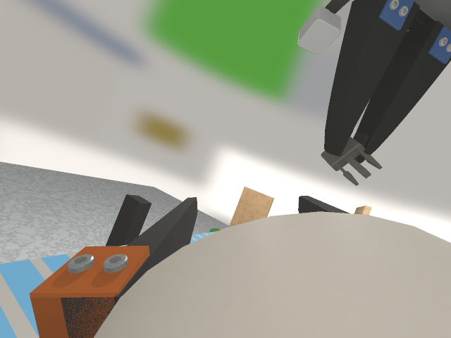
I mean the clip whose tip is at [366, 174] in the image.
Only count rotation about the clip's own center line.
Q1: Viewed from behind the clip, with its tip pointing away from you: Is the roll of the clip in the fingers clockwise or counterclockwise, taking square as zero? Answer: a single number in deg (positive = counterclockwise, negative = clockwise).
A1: 17.4
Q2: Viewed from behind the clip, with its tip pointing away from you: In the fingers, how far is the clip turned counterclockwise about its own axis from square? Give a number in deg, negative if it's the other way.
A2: 17.4
